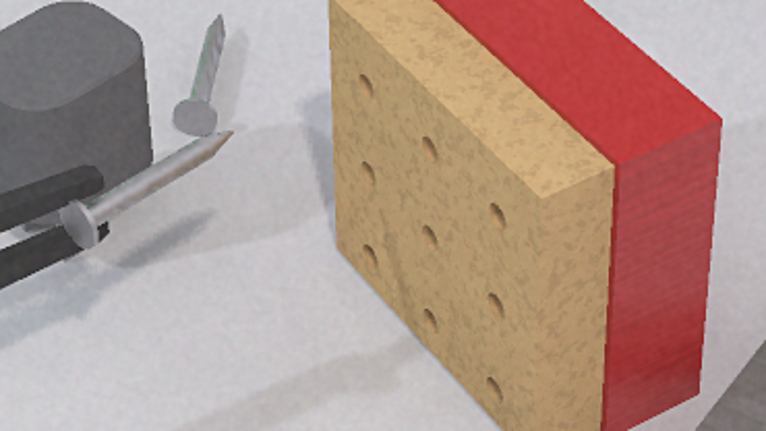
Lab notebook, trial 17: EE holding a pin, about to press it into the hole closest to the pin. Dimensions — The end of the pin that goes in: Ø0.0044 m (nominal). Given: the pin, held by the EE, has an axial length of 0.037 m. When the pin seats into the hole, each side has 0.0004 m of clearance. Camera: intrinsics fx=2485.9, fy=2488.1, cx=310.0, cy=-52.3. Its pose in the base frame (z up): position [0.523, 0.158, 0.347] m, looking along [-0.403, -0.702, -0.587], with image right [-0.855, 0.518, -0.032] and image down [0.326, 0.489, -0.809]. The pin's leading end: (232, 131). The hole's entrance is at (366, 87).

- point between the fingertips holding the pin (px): (102, 199)
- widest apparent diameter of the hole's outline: 28 px
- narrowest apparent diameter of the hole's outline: 11 px
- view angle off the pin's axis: 60 deg
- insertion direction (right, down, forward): [0.85, -0.33, 0.40]
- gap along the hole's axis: 27.3 mm
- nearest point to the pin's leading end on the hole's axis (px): (239, 139)
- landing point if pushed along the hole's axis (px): (358, 79)

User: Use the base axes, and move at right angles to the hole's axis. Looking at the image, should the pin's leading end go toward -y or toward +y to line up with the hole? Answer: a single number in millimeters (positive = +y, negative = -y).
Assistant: 2.7

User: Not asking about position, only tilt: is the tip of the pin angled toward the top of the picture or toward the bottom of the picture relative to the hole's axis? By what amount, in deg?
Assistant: up, 7 deg

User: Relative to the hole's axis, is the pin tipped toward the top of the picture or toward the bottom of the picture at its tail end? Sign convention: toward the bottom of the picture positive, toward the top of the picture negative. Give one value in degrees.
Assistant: 7

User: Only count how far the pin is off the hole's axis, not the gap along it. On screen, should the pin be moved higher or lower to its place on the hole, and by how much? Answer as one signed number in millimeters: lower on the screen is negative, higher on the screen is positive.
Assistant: -1.8 mm

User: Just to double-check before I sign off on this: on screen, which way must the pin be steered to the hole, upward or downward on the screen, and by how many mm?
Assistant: Downward, 1.8 mm

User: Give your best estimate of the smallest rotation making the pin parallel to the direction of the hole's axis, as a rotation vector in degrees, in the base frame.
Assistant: [0, 2, -12]

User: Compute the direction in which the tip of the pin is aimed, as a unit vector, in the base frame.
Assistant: [-0.98, -0.21, -0.03]

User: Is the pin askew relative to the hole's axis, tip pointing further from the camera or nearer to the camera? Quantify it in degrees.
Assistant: further, 10 deg

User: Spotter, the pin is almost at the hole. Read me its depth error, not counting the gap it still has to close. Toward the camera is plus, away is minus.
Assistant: -2.0 mm

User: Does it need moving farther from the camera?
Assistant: No.
